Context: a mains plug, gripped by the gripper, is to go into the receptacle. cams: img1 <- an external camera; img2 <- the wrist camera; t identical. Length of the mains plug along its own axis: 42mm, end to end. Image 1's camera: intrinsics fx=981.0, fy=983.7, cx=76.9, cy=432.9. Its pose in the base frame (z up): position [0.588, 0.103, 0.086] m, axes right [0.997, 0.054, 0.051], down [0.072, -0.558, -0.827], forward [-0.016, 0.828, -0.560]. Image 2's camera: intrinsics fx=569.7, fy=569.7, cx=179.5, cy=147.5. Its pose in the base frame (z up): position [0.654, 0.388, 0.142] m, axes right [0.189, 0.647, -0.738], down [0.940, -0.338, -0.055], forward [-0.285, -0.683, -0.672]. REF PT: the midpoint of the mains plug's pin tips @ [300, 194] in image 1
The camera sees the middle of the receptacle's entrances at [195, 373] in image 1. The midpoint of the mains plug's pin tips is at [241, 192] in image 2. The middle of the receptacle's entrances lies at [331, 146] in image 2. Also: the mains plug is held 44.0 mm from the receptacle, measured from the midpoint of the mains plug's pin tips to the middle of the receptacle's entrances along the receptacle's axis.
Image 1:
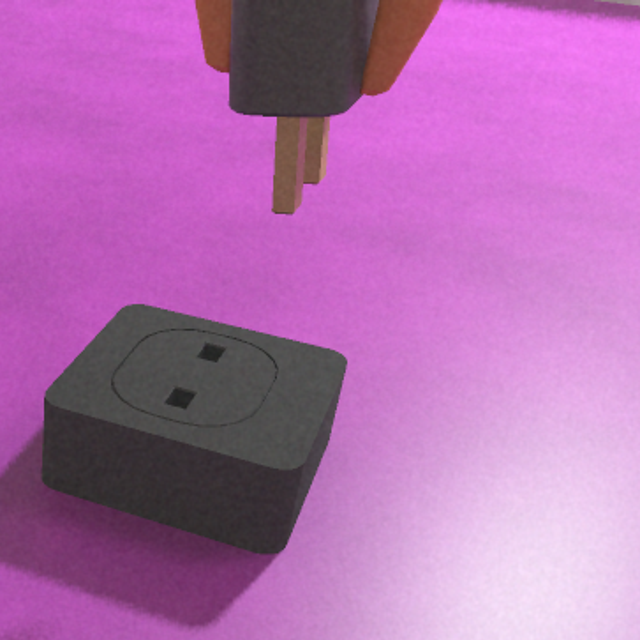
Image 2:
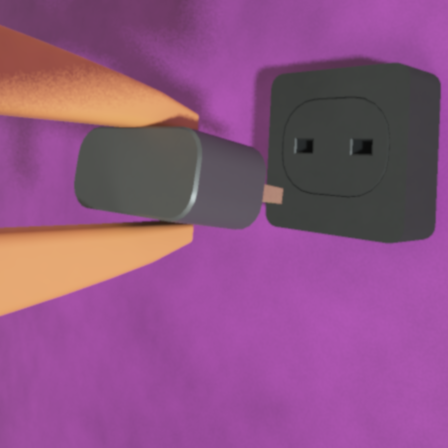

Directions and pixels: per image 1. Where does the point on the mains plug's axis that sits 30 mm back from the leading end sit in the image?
[311, 24]
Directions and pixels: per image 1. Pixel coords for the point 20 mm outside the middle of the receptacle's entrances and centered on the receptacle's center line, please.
[207, 291]
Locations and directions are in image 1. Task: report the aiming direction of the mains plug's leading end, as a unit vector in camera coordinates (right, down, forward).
[0.04, 0.88, 0.47]
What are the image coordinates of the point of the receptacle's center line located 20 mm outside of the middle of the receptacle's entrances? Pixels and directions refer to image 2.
[295, 142]
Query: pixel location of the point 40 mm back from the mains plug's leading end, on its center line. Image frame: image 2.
[135, 170]
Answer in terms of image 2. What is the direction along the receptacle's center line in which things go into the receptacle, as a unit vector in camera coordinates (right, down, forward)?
[0.74, 0.06, 0.67]
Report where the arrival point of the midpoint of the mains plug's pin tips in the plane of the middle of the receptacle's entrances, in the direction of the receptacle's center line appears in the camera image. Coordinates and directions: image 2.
[328, 192]
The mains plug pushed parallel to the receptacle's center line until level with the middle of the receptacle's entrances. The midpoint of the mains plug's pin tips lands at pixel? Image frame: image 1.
[263, 391]
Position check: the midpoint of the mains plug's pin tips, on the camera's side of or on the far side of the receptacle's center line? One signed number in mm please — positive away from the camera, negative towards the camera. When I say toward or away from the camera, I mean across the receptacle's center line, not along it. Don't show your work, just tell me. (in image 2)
+0.1
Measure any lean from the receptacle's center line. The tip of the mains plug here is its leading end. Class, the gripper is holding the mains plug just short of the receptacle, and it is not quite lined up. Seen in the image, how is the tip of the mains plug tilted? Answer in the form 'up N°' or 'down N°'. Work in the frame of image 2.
down 7°
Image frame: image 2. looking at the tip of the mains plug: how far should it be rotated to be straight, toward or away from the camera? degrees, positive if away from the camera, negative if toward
-3°
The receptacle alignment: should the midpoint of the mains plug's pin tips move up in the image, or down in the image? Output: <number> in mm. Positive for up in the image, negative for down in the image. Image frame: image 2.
+15.5
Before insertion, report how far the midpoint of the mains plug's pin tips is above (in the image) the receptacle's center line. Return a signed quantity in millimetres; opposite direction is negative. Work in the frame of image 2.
-15.5
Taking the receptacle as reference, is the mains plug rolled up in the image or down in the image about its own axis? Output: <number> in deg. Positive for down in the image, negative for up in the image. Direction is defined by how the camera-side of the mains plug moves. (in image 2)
0
